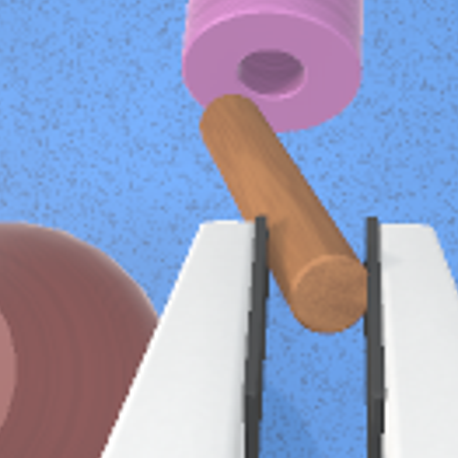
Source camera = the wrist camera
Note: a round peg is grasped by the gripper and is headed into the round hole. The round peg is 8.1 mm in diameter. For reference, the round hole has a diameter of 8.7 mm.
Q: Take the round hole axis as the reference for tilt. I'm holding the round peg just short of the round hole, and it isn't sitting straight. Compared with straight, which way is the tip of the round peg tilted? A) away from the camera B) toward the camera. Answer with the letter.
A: A
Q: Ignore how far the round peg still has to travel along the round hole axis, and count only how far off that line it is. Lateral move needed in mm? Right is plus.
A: 4.7 mm
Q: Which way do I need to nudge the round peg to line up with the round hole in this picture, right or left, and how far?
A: Right, 4.7 mm
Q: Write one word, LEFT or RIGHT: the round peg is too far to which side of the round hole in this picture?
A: LEFT
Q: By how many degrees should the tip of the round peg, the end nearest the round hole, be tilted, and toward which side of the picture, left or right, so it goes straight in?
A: 12° to the right
